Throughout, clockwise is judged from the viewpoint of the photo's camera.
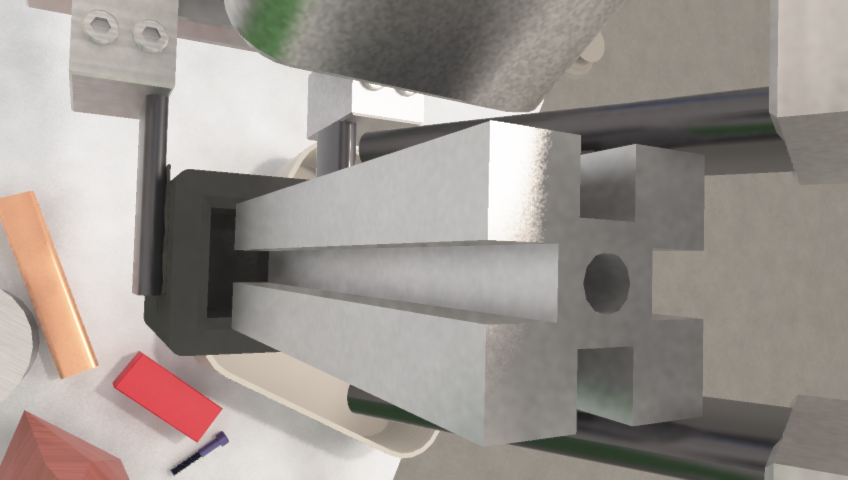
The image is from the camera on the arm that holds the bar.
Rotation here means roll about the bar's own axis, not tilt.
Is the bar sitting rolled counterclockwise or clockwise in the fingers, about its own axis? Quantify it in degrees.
counterclockwise, 1 degree
